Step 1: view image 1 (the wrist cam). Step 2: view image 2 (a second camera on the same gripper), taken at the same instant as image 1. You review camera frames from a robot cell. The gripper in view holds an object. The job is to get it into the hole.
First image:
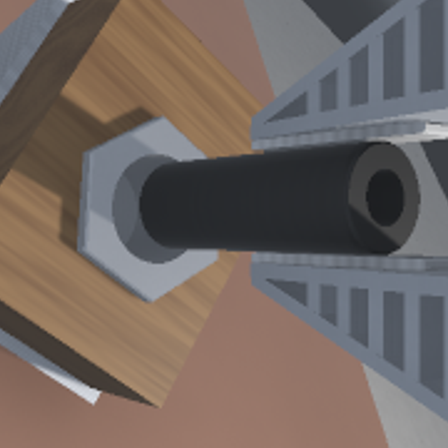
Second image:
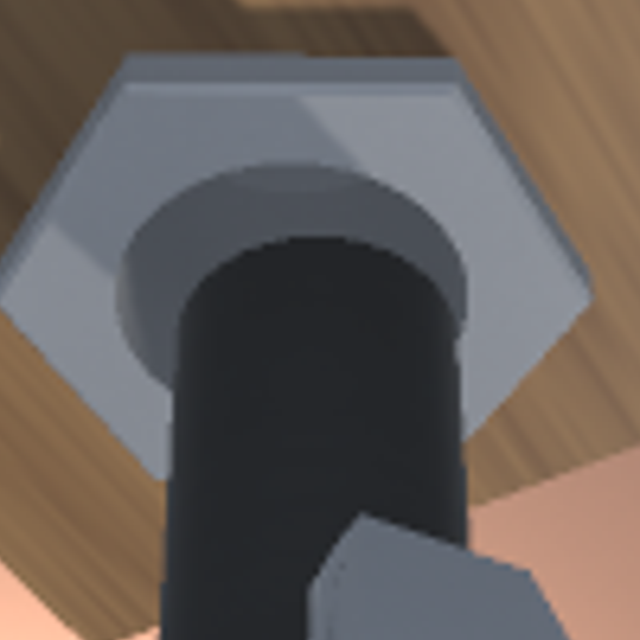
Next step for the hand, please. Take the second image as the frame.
It's lined up and straight, so slide it straight in.
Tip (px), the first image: (175, 205)
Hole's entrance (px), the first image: (158, 208)
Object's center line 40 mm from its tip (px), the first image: (350, 199)
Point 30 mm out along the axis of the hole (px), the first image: (276, 205)
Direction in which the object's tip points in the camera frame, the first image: [-0.61, 0.01, 0.79]
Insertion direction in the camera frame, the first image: [-0.61, 0.00, 0.79]
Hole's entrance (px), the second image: (291, 303)
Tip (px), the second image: (317, 345)
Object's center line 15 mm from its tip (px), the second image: (317, 556)
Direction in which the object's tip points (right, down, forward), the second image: [0.00, -0.75, 0.66]
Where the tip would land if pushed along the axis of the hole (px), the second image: (317, 305)
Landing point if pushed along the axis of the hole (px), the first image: (164, 205)
